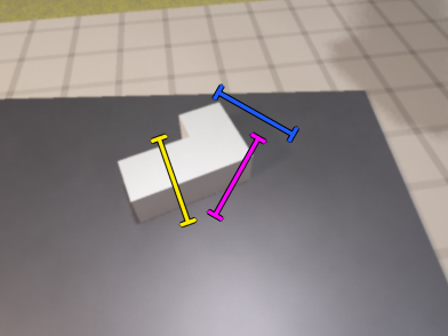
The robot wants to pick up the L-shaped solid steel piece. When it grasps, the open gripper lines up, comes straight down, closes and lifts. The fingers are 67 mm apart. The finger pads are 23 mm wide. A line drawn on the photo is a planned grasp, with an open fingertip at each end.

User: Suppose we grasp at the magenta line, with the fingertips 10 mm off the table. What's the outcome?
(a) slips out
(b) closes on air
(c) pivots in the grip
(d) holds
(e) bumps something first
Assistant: a
